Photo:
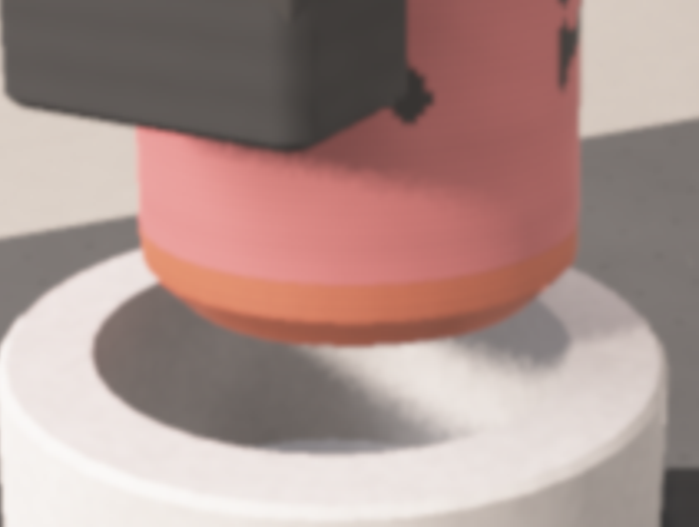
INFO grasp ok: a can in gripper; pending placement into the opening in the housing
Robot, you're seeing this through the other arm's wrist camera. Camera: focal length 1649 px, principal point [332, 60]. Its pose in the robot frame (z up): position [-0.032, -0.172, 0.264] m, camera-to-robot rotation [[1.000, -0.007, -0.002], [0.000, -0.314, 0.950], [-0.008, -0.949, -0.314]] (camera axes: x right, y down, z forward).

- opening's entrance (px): [332, 338]
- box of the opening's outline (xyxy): [91, 250, 572, 454]
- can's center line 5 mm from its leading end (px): [358, 186]
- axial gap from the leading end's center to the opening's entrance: 2.0 mm
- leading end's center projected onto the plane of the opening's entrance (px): [359, 316]
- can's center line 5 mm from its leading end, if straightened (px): [360, 188]
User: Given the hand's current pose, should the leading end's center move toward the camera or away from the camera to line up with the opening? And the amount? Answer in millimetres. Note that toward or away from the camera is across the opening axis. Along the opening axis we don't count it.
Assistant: toward, 2.6 mm
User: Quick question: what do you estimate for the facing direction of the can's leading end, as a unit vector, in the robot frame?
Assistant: [0.01, -0.10, -0.99]
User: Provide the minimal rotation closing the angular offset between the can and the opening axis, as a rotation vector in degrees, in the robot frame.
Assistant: [3, 1, 0]
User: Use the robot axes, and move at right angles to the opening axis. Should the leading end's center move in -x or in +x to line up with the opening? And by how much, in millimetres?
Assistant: -x, 1.4 mm
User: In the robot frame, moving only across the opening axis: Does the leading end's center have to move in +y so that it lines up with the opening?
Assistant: no
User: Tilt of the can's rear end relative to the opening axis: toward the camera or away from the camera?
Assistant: away
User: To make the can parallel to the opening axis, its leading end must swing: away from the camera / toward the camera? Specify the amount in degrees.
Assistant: away, 3°
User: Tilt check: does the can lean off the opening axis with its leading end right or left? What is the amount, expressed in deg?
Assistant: right, 1°
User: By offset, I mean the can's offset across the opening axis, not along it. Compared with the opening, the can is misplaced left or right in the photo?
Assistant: Right
